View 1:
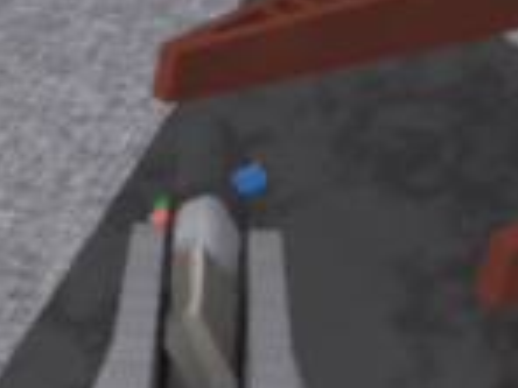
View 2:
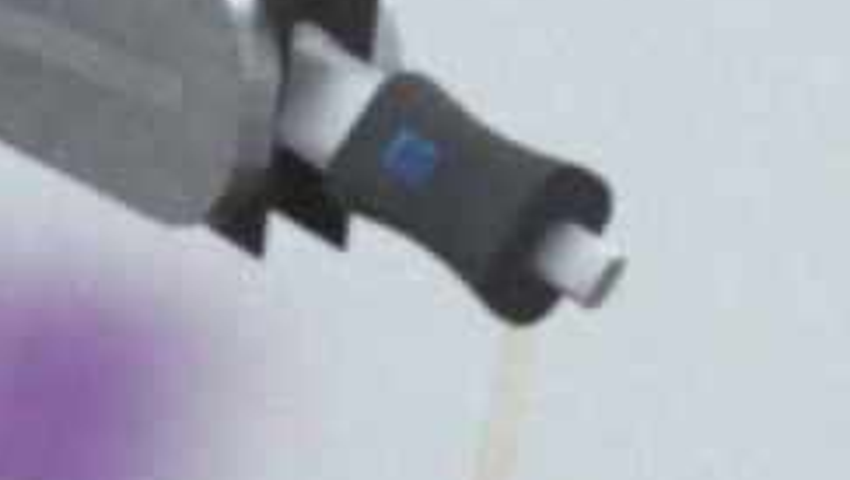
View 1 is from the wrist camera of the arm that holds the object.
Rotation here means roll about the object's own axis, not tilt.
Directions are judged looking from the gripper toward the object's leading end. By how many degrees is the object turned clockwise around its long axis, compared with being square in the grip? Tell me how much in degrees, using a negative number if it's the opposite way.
-29
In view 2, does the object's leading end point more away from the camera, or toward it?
Toward
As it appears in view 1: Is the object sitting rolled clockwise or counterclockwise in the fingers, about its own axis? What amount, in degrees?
29° counterclockwise
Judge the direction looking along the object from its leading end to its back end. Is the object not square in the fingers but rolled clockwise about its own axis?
Yes
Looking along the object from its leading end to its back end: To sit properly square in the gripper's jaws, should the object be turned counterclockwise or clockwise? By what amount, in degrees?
29° counterclockwise
